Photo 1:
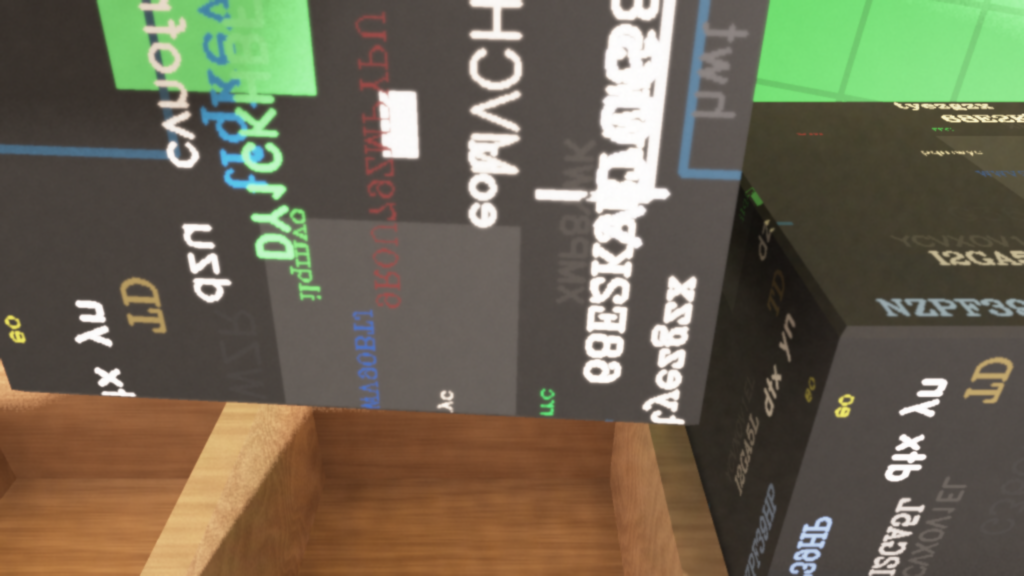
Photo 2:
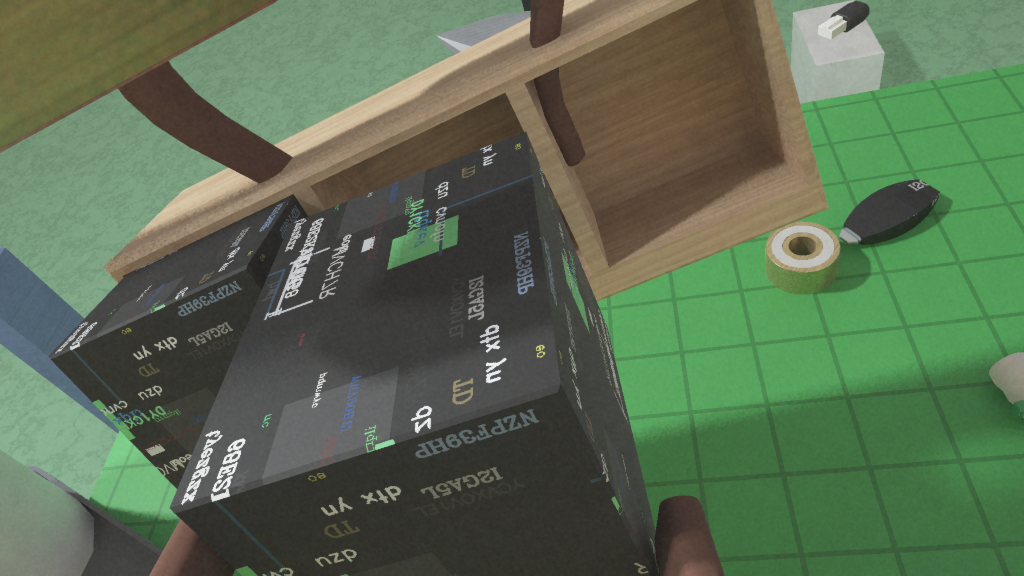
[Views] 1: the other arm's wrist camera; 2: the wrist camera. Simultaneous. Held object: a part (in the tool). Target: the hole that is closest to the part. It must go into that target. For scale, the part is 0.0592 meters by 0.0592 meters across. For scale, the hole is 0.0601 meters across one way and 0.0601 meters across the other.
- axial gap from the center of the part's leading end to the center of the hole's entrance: 30.6 mm
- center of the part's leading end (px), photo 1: (411, 267)
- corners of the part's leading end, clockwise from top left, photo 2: (294, 223), (524, 133), (603, 323), (406, 389)
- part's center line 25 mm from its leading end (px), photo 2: (455, 340)
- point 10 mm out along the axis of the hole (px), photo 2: (454, 247)
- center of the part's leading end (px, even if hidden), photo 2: (458, 276)
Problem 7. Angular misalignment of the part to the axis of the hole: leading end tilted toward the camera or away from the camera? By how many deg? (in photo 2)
5° toward
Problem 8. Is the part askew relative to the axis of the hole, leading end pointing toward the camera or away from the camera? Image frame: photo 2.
toward
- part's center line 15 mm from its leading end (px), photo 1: (405, 147)
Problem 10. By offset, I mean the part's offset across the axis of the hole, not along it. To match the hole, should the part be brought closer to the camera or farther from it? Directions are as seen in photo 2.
Farther
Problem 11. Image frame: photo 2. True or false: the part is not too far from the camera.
True
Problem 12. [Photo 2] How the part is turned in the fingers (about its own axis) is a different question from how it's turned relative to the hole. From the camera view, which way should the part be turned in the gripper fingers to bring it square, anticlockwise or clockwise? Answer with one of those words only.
clockwise
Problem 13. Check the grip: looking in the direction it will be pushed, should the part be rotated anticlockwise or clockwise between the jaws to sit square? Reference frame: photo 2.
It should be rotated clockwise between the jaws.
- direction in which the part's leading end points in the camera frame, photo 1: [-0.02, 0.89, 0.45]
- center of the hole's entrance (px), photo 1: (448, 444)
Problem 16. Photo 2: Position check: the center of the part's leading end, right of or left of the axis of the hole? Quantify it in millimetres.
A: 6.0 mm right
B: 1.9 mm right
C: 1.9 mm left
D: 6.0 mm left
B
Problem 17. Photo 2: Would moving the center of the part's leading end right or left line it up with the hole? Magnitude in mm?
1.9 mm left
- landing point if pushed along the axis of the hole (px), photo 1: (427, 448)
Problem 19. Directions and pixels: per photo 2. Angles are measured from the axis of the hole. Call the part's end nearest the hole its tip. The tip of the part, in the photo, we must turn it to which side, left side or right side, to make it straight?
right
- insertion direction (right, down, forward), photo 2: [-0.01, -0.49, 0.87]
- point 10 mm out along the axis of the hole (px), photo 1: (444, 391)
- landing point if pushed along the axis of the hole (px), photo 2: (463, 225)
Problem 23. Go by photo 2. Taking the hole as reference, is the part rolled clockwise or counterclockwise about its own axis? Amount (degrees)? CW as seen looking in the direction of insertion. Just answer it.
3° clockwise
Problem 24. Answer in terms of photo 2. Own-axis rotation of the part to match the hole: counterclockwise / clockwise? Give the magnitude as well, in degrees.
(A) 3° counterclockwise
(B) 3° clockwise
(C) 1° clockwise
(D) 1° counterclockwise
A
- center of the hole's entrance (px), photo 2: (456, 232)
